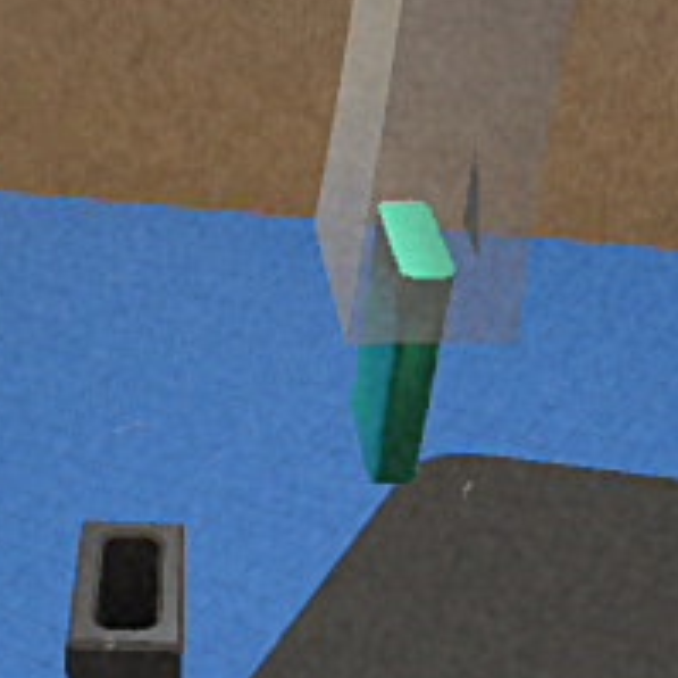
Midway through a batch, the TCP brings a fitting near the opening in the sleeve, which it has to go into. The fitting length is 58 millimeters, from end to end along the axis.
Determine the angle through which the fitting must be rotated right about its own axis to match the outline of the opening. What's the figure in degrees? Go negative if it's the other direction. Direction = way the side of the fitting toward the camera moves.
-3
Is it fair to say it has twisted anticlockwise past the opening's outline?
Yes
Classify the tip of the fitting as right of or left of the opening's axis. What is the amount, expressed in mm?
15.9 mm right
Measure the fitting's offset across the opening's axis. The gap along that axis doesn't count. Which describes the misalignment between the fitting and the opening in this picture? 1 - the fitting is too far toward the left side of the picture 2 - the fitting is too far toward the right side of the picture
2
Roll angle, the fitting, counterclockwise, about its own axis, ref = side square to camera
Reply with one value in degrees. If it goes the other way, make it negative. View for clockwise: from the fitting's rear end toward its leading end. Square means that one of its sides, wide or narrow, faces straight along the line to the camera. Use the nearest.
+15
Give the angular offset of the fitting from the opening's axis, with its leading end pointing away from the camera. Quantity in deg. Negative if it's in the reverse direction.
+8
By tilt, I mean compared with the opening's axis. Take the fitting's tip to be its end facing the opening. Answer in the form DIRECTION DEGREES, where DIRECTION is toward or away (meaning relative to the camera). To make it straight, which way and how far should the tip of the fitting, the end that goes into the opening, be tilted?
toward 8
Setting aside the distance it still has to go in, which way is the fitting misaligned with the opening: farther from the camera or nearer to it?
Farther
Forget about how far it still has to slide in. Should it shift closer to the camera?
Yes
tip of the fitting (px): (381, 442)
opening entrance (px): (128, 576)
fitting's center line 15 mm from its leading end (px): (412, 253)
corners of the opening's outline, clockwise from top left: (104, 531), (160, 532), (156, 628), (94, 626)
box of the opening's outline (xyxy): [94, 531, 160, 628]
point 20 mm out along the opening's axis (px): (131, 285)
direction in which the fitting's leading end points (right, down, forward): [0.00, 0.76, 0.65]
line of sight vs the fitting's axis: 52 deg
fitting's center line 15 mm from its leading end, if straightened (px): (408, 238)
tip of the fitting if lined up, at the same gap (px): (129, 533)
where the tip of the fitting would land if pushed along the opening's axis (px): (375, 483)
